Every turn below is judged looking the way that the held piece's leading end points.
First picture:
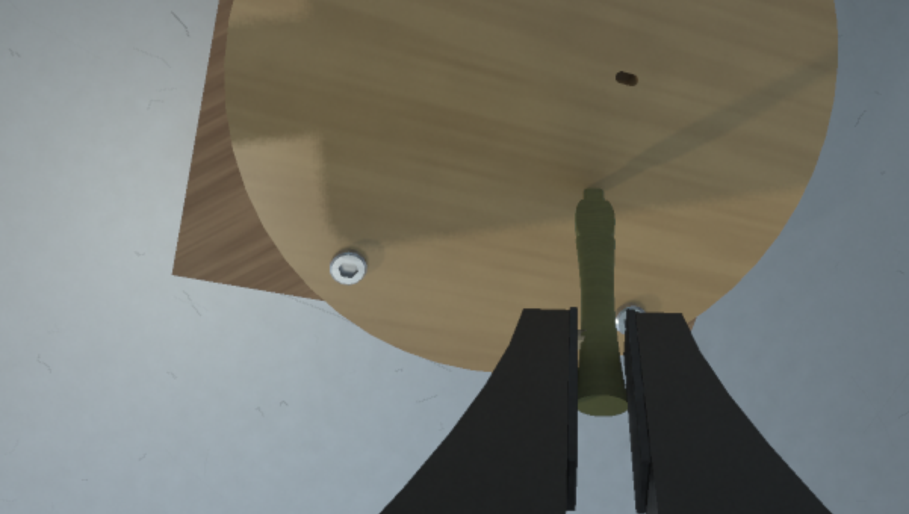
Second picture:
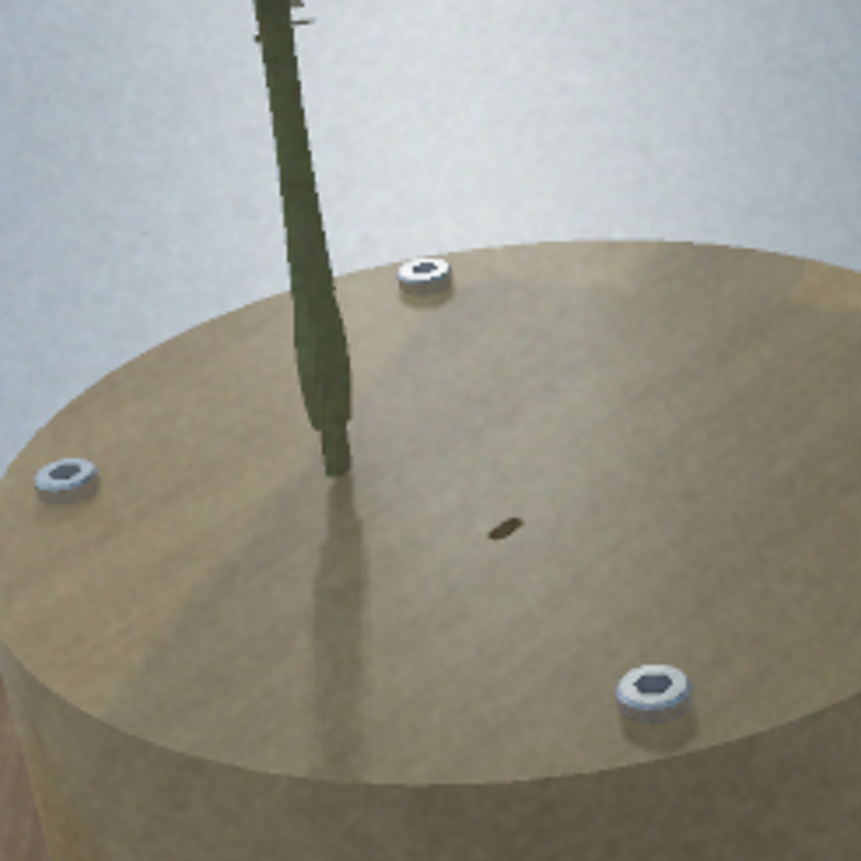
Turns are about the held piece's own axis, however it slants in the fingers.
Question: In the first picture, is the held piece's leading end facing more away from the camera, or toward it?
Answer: Away

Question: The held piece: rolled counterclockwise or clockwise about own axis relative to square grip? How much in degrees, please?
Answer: 0.0°
